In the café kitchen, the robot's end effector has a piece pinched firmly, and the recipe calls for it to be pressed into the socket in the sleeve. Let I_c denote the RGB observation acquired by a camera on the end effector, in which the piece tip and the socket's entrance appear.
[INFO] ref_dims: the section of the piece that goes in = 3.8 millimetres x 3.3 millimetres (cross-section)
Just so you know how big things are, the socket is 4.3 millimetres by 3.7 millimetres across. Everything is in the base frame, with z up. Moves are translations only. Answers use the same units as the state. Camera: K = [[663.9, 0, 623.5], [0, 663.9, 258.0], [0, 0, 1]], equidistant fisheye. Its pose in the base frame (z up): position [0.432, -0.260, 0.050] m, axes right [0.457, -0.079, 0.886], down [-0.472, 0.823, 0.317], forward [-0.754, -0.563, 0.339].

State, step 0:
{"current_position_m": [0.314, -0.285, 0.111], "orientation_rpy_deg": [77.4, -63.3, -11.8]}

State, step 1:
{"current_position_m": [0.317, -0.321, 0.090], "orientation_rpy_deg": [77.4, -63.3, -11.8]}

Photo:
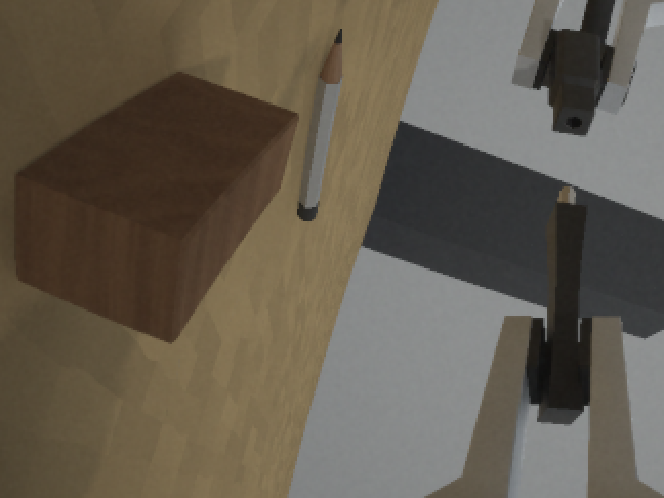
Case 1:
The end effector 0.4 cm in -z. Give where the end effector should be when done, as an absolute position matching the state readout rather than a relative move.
[0.317, -0.321, 0.086]
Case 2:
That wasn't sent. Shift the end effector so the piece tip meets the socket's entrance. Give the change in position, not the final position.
[-0.001, -0.022, -0.001]
